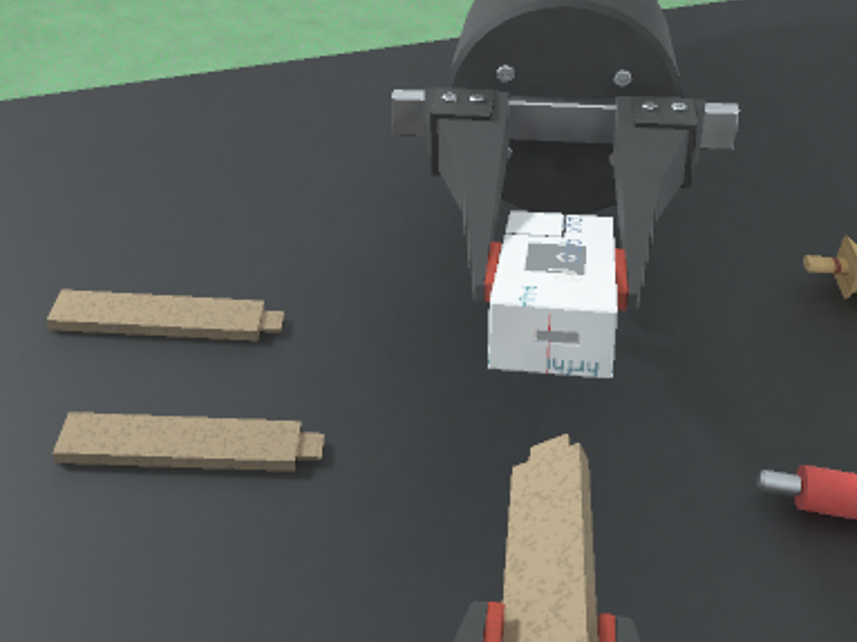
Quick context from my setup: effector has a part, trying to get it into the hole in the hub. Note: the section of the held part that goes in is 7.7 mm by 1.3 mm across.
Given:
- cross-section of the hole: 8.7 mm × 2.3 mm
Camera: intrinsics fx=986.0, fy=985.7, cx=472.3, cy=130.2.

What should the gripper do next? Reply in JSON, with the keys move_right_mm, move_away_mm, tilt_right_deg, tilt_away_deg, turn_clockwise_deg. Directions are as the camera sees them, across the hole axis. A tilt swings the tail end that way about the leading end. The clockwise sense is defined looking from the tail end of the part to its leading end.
{"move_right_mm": -0.3, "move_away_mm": -10.7, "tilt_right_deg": -2, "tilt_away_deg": 0, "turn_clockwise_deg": 27}
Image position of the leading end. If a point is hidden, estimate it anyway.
[550, 443]
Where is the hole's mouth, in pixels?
[556, 337]
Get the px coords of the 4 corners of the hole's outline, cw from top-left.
[535, 331], [578, 334], [578, 344], [535, 341]
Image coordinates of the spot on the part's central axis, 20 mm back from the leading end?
[549, 512]
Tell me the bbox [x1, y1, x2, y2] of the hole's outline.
[535, 331, 578, 344]
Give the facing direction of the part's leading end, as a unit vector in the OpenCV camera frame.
[0.08, -0.27, 0.96]
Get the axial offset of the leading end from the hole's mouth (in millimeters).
20.7
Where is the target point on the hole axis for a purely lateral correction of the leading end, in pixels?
[552, 391]
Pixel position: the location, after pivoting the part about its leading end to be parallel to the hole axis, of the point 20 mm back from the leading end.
[545, 512]
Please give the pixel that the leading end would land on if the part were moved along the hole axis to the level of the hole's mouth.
[554, 385]
